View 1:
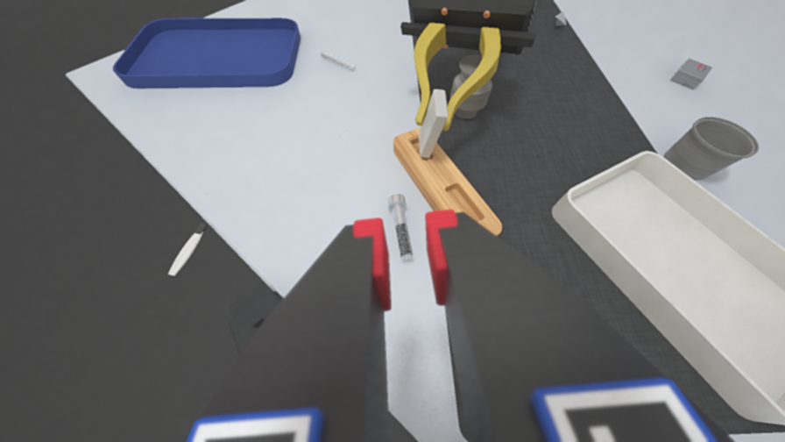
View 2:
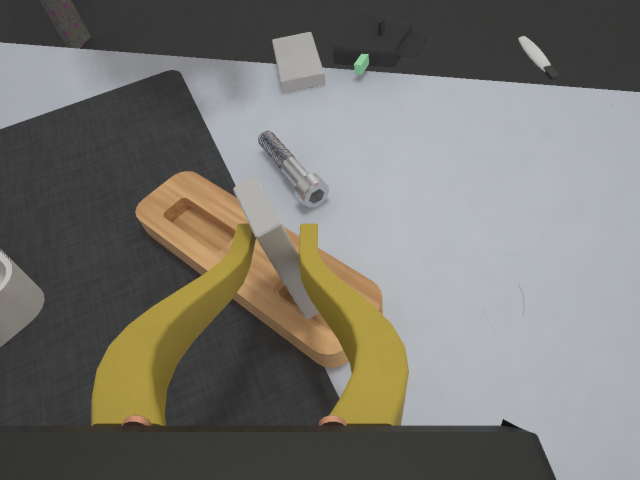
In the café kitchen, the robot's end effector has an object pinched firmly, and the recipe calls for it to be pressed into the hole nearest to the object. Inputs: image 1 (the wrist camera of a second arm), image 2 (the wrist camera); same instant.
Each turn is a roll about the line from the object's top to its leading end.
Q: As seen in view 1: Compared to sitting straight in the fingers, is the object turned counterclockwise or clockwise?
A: counterclockwise
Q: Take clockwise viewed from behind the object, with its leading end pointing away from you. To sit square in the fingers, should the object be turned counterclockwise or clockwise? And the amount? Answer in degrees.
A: clockwise, 24°
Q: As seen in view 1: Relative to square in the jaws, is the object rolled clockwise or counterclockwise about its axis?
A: counterclockwise
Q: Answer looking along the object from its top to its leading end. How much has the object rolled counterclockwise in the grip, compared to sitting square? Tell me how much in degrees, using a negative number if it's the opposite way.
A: 24
